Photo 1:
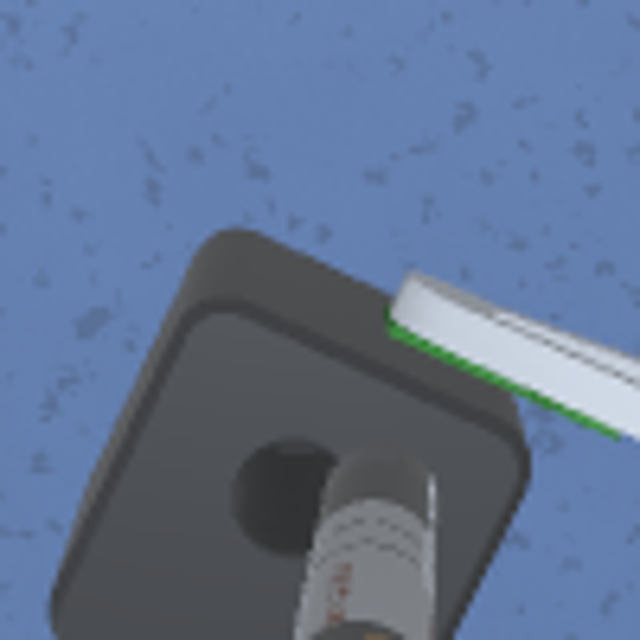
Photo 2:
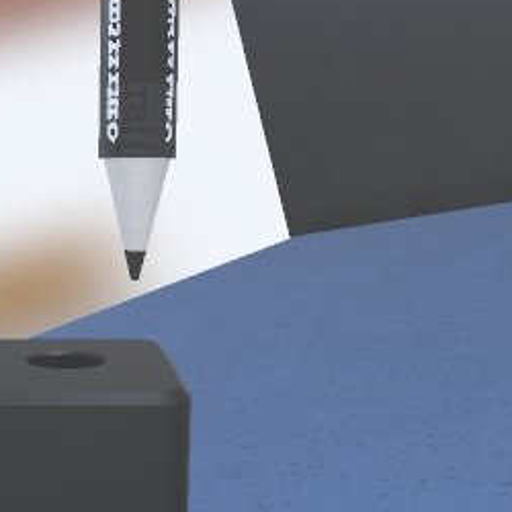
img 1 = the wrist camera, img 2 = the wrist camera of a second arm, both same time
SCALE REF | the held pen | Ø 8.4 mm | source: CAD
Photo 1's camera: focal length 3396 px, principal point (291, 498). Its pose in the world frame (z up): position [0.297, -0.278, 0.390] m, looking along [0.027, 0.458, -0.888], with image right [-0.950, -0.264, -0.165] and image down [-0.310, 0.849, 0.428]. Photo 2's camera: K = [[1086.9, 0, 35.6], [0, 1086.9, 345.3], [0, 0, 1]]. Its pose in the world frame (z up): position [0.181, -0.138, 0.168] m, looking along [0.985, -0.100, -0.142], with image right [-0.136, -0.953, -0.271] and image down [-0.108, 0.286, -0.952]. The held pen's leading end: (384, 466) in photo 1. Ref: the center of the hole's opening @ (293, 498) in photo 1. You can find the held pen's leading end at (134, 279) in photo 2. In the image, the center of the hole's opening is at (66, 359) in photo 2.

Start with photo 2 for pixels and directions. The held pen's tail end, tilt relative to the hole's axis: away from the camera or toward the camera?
away
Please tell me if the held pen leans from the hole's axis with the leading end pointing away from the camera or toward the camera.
toward
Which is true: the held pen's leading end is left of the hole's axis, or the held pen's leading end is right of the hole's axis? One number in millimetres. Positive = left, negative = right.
-8
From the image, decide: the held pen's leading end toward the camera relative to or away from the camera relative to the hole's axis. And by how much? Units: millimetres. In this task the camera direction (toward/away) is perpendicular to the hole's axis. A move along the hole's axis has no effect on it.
toward, 4 mm
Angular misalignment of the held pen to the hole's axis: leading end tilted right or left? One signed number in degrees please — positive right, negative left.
0
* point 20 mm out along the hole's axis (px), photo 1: (291, 556)
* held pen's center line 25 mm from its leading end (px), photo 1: (376, 531)
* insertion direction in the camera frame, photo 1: [0.01, -0.22, 0.98]
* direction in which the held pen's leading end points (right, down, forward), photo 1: [0.05, -0.19, 0.98]
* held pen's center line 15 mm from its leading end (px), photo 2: (137, 141)
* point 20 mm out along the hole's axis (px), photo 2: (67, 185)
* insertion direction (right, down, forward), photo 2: [0.00, 0.98, 0.19]
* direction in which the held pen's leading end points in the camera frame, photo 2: [-0.01, 0.99, 0.15]
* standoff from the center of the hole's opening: 10 mm
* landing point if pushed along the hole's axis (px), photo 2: (133, 367)
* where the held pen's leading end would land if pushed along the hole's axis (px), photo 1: (382, 440)
